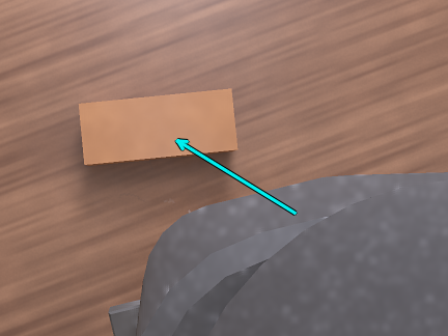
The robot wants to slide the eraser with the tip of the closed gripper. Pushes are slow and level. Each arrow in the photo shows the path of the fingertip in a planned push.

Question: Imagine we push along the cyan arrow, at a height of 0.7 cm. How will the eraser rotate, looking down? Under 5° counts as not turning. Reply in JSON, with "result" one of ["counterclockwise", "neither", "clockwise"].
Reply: {"result": "counterclockwise"}
